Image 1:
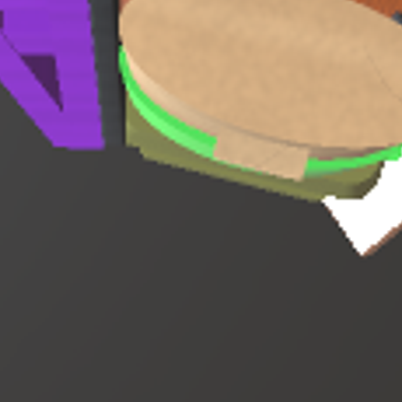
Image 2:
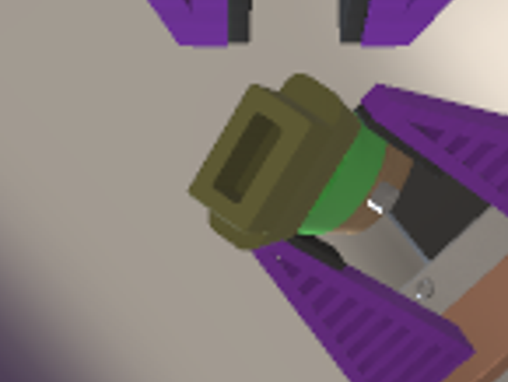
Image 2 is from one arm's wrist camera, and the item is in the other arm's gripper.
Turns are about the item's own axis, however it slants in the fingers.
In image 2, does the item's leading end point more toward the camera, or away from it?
Toward

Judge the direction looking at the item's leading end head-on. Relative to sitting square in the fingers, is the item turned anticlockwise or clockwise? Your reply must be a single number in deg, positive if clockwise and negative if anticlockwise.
-14

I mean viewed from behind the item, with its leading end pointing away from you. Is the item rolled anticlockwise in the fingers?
No

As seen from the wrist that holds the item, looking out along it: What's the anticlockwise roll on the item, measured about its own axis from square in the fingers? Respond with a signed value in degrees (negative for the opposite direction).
-14

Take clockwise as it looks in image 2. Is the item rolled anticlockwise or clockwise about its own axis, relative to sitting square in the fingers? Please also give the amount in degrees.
14° anticlockwise
